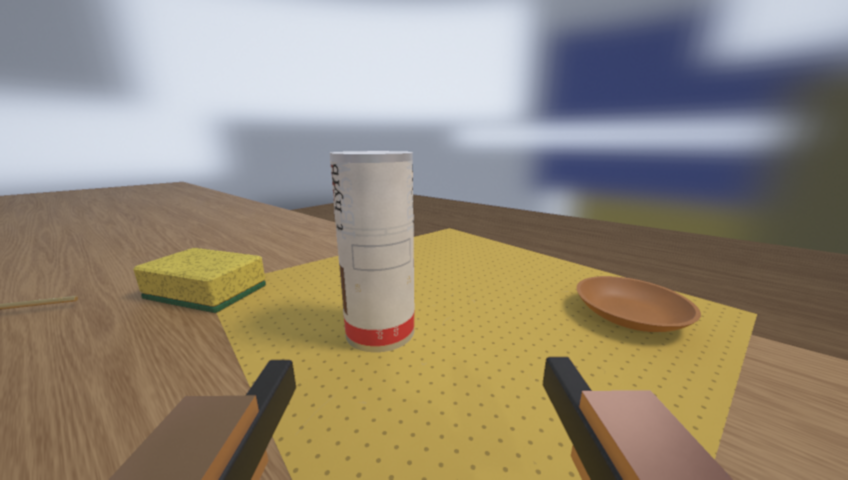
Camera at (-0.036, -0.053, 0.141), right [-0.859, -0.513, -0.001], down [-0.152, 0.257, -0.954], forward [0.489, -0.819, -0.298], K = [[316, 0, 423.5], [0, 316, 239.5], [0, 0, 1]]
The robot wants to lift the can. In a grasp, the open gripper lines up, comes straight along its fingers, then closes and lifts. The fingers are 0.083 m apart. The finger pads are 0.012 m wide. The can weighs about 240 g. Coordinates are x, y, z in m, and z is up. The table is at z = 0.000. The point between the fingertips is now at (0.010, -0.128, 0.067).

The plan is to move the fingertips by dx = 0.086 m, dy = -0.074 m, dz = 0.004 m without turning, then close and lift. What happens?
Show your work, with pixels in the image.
Open fingertips: (304, 253) and (430, 252)
Their height above the table: 0.071 m
Way in: clear.
The fingers overlap it by 0.008 m from their tips.
They meet a corner or a slope.
That's too steep for friction to hold.
Answer: It slips out as the fingers close.
